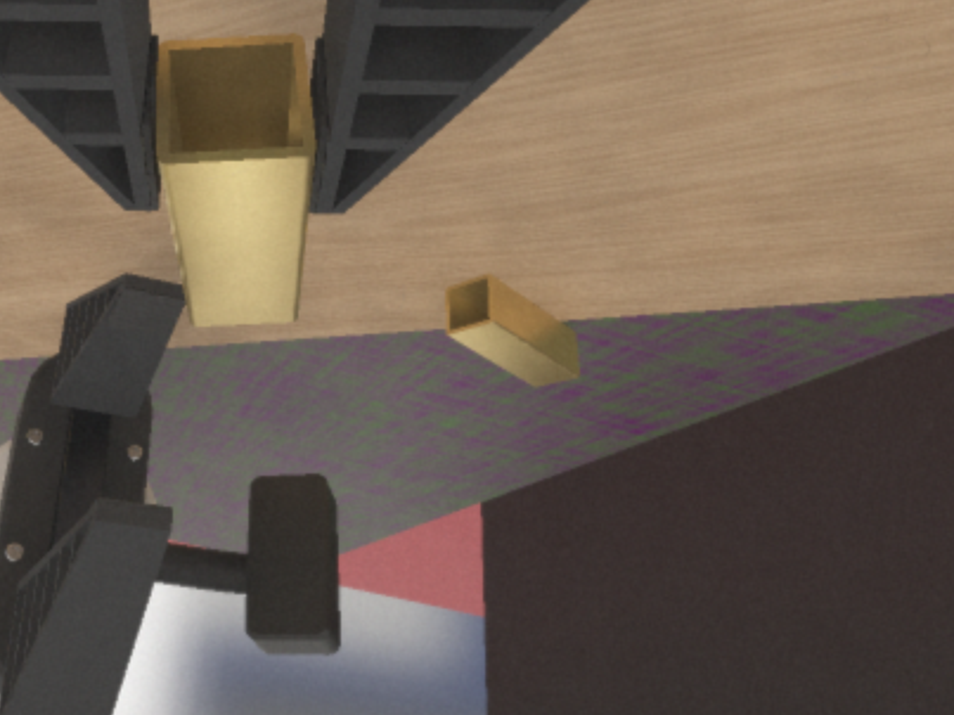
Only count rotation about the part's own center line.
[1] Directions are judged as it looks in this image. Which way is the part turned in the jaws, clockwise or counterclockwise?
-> counterclockwise
